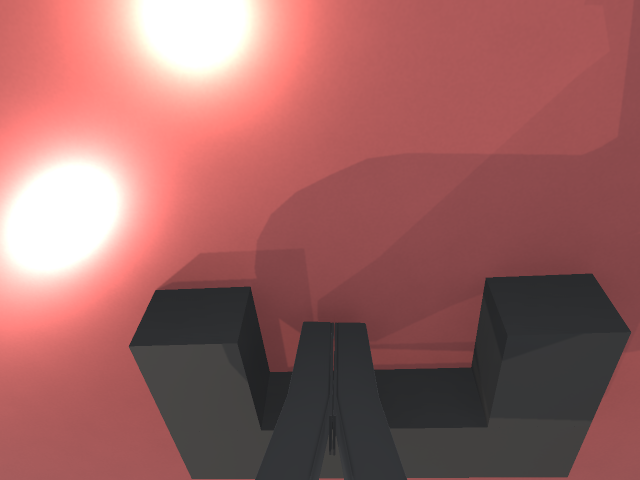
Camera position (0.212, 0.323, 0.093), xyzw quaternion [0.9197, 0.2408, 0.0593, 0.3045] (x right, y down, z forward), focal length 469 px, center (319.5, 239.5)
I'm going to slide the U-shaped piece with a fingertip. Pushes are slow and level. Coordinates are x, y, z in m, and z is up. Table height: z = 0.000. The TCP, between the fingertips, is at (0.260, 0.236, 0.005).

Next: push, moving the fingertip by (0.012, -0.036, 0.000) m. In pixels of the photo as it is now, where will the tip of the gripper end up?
(310, 421)

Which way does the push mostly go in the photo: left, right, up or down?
down

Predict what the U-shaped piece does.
It slides, and turns counterclockwise by about 10° (seen from above).
